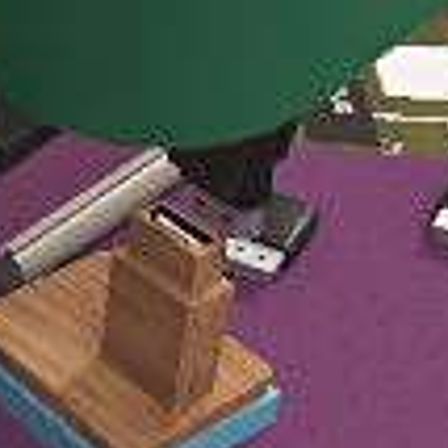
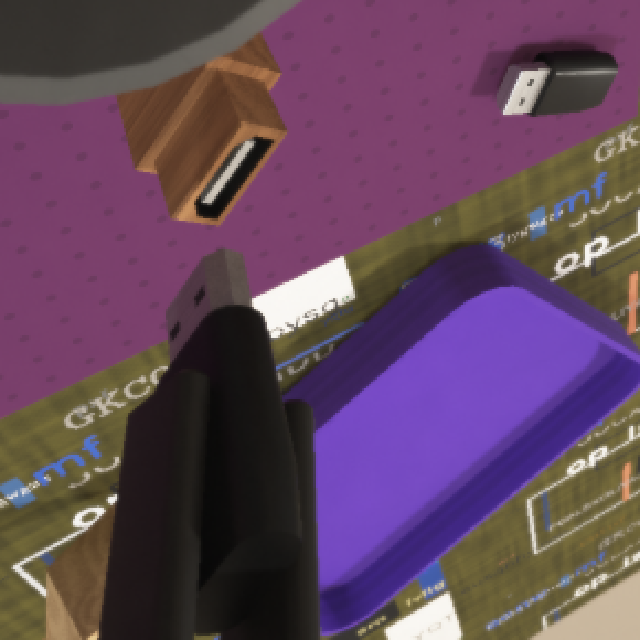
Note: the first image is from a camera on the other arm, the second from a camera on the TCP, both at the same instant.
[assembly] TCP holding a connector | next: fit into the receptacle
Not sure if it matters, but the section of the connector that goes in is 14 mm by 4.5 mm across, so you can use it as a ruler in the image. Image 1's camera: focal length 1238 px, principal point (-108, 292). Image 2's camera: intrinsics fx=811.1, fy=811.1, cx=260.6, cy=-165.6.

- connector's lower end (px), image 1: (222, 221)
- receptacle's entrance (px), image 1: (179, 227)
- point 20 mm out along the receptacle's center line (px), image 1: (193, 137)
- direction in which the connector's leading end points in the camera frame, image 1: [0.16, 0.69, 0.70]
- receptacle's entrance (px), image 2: (230, 177)
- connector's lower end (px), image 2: (199, 286)
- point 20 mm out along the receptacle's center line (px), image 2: (284, 321)
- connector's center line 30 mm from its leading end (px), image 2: (238, 574)
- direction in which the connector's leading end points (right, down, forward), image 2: [-0.19, -0.38, 0.90]
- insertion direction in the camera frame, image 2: [-0.33, -0.45, 0.83]
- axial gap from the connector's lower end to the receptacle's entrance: 7.9 mm
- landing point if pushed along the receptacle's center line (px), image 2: (183, 233)
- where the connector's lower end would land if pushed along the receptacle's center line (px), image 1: (215, 256)
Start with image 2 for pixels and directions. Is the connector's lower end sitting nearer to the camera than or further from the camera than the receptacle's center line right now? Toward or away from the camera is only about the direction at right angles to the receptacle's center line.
further
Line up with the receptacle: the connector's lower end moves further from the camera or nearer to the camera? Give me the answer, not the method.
nearer
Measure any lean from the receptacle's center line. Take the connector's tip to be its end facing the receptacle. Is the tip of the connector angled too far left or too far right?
Too far right
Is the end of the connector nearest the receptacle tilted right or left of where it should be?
right
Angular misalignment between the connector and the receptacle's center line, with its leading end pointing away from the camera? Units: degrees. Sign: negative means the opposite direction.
7
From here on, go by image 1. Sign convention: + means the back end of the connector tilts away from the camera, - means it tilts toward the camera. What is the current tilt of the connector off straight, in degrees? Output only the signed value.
-8
